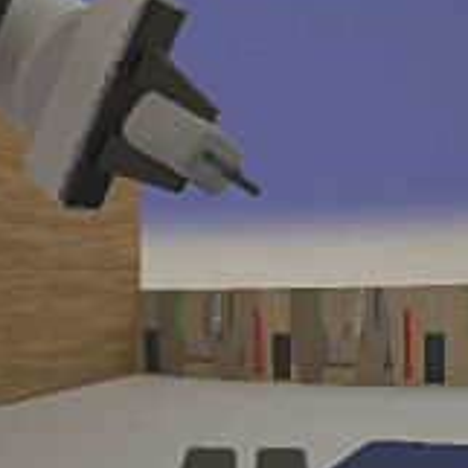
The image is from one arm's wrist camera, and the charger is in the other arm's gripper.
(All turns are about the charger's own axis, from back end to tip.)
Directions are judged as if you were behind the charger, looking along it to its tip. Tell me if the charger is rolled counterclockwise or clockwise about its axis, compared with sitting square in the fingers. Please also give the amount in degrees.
16.4° counterclockwise

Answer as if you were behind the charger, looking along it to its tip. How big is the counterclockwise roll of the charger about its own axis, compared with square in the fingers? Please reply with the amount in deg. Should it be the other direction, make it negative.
16.4

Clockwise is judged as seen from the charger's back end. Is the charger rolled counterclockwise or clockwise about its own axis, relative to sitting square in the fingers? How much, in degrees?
16.4° counterclockwise
